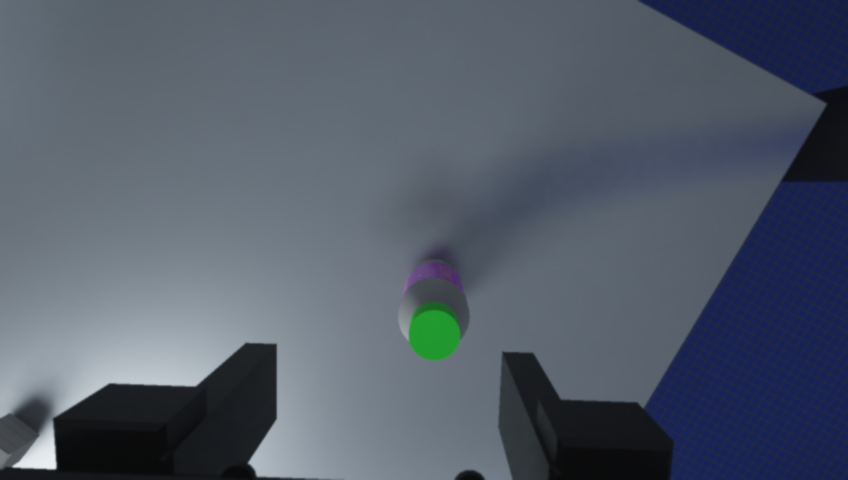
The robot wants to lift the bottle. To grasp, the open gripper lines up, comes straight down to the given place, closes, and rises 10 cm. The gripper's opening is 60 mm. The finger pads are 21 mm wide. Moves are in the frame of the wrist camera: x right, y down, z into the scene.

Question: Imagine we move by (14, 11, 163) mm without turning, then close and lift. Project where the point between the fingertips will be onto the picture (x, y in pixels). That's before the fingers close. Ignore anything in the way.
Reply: (431, 322)

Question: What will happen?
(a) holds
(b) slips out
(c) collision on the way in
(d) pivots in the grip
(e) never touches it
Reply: a

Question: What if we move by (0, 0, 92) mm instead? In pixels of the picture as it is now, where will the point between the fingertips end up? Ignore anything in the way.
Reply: (403, 325)

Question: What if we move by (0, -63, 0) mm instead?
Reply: (388, 152)

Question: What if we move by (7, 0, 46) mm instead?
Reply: (417, 347)

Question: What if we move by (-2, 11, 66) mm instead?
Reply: (396, 363)

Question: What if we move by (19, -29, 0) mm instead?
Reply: (457, 278)

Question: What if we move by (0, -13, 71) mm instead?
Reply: (400, 303)
